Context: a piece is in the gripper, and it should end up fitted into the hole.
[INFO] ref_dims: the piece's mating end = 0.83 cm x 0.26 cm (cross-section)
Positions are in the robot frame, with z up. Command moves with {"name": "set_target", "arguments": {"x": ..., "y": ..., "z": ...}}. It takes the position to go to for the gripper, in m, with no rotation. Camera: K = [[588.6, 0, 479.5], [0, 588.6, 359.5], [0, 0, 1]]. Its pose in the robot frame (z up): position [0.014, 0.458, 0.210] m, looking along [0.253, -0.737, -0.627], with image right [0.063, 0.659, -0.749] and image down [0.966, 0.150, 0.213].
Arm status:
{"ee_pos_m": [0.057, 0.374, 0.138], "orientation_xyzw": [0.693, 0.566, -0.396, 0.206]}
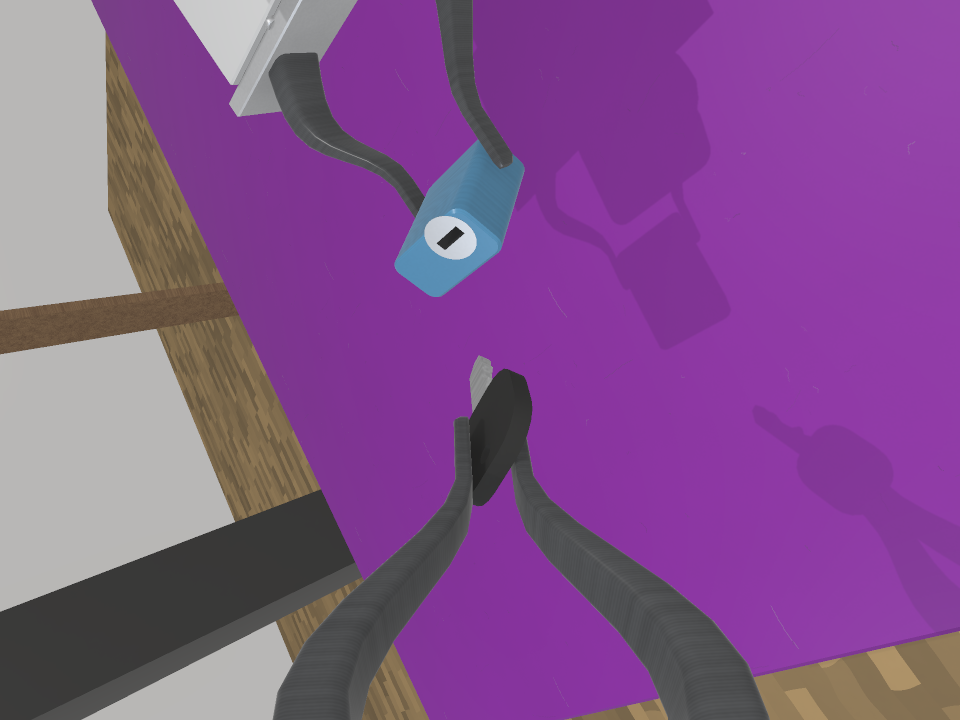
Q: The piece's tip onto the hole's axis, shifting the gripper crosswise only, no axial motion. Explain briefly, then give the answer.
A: Now at [0.057, 0.374, 0.138]
Move by [-0.013, -0.006, 0.013]
x: 0.057 - 0.013 = 0.044
y: 0.374 - 0.006 = 0.368
z: 0.138 + 0.013 = 0.151
=> {"name": "set_target", "arguments": {"x": 0.044, "y": 0.368, "z": 0.151}}
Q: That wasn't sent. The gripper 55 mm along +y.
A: {"name": "set_target", "arguments": {"x": 0.057, "y": 0.429, "z": 0.138}}
